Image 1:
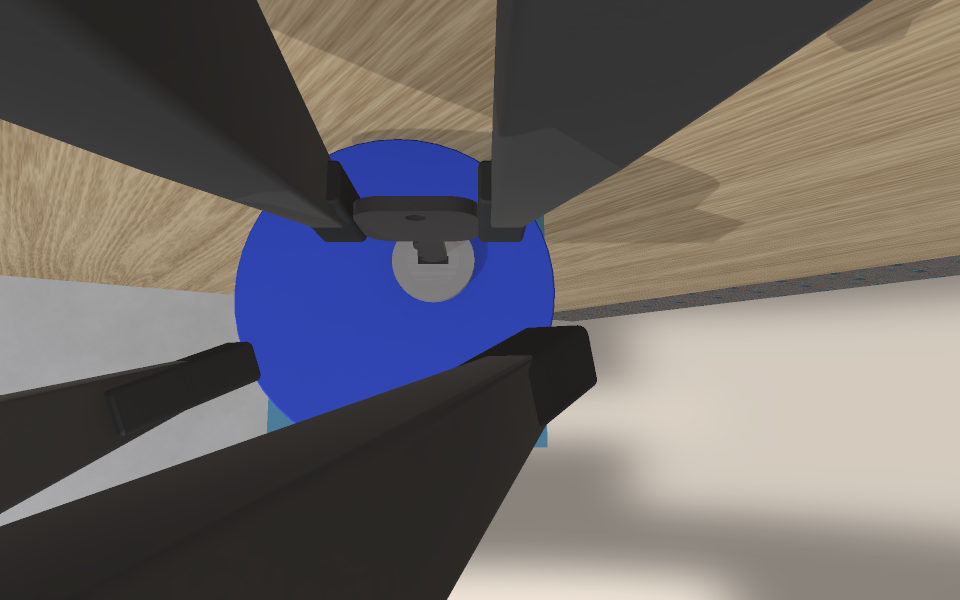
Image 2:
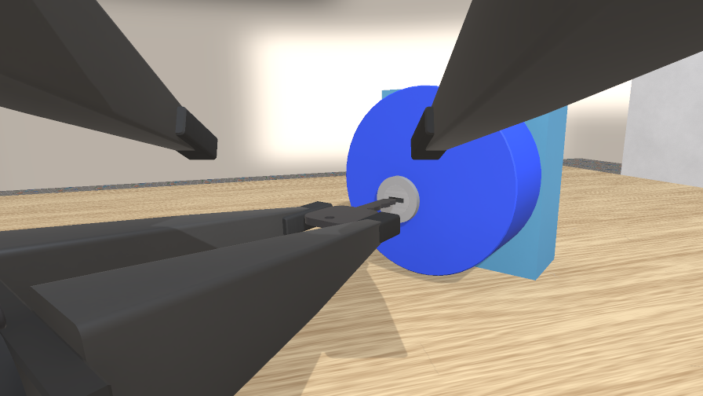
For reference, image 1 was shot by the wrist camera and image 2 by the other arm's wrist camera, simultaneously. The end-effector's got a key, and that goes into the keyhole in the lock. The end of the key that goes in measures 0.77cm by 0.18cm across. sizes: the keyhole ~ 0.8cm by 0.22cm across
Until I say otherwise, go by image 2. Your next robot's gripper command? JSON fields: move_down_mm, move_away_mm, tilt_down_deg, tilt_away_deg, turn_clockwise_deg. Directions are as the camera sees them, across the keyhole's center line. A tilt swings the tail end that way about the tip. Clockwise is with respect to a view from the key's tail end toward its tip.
{"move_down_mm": 0.0, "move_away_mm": 0.0, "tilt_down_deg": 0, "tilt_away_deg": 0, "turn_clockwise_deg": 0}
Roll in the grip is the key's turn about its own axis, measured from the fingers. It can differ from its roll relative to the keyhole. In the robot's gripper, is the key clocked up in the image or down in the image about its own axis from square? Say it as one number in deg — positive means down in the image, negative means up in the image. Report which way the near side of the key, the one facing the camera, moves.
0
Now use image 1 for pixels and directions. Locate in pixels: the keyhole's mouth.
[433, 260]
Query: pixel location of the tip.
[432, 258]
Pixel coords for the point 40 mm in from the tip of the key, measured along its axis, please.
[417, 216]
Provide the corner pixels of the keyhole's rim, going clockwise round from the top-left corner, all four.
[417, 255], [448, 255], [448, 264], [417, 264]
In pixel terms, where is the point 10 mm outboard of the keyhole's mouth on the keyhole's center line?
[430, 251]
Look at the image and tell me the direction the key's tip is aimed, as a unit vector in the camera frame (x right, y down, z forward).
[0.00, 0.14, 0.99]
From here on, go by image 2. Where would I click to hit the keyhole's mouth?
[396, 199]
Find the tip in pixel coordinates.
[393, 200]
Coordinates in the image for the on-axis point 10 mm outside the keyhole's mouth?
[383, 203]
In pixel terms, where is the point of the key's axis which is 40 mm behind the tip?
[336, 219]
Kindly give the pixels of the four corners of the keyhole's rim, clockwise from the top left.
[388, 196], [403, 198], [403, 203], [388, 201]
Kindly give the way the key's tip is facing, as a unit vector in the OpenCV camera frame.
[0.63, -0.17, 0.76]
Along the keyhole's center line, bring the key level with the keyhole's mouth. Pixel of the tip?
[396, 199]
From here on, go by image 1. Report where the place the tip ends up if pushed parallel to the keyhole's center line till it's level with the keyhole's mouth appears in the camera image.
[433, 260]
